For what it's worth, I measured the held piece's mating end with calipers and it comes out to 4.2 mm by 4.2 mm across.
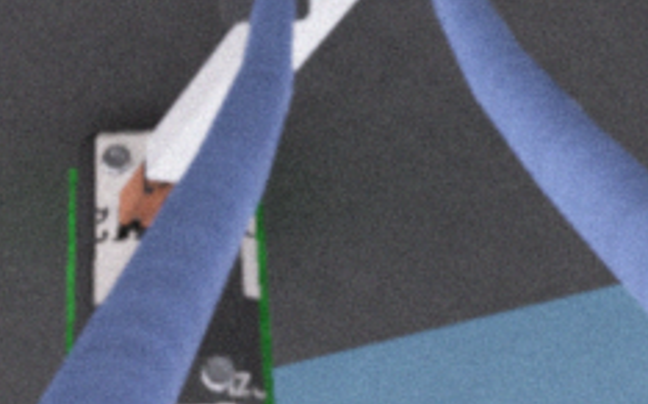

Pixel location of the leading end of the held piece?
(134, 209)

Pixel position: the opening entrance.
(135, 221)

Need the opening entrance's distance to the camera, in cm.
19.8 cm

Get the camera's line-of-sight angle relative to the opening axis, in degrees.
23

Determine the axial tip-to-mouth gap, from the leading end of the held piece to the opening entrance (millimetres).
3.9

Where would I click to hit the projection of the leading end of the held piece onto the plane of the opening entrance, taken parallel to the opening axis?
(135, 222)

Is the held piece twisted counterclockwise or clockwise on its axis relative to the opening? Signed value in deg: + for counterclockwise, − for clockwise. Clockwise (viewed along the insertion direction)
-1

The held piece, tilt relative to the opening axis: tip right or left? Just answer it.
Left

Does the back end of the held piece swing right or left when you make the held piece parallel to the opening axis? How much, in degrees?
21° left
